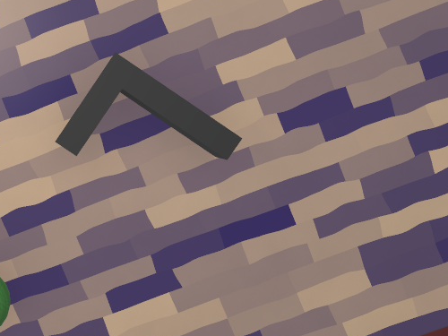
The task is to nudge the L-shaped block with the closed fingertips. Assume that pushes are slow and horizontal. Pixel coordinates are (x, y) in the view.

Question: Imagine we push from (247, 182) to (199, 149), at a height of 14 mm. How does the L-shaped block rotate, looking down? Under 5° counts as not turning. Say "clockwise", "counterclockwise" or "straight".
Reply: straight
